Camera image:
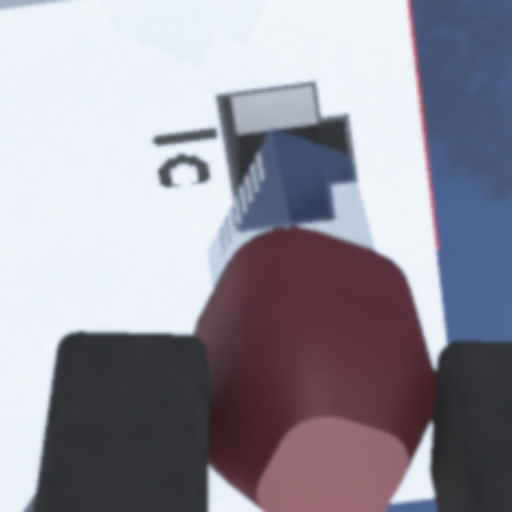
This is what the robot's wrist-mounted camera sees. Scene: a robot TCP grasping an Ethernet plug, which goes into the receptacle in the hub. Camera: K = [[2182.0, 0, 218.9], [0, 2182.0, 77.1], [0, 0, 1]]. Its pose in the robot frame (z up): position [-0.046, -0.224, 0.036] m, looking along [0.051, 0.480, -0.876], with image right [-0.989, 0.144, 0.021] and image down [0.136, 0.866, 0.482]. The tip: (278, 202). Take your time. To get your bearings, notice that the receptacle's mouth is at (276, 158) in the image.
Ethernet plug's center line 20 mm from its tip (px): (309, 358)
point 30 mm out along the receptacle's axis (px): (295, 387)
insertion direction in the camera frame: [-0.02, -0.48, 0.88]
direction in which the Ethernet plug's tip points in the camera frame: [-0.08, -0.47, 0.88]
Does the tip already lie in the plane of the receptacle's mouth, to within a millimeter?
no
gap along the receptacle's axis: 9.6 mm
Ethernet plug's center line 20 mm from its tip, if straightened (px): (291, 360)
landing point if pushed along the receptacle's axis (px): (272, 137)
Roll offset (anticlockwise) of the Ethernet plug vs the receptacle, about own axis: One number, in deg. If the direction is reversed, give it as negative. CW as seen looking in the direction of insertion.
-32.6
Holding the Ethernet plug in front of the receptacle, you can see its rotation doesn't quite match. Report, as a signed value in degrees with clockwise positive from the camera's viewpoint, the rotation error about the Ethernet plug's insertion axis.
+32.6 degrees
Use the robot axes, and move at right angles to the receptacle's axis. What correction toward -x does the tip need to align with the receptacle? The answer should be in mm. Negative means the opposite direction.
0.1
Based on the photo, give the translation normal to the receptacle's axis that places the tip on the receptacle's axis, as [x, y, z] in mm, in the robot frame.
[-0.1, 1.9, 0.0]
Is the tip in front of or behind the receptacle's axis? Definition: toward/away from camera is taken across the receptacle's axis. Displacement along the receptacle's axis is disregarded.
in front
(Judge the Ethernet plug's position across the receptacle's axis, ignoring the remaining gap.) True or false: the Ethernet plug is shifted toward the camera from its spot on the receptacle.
True
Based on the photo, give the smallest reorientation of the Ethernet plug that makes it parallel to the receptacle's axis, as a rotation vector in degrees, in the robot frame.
[0, 3, 0]
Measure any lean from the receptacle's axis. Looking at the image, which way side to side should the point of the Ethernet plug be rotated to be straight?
Right
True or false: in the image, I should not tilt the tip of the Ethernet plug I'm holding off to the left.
True
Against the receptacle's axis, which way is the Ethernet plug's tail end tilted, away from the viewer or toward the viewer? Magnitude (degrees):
0.1 degrees toward
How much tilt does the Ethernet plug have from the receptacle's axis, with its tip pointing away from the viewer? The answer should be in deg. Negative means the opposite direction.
0.1
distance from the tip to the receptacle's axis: 1.9 mm
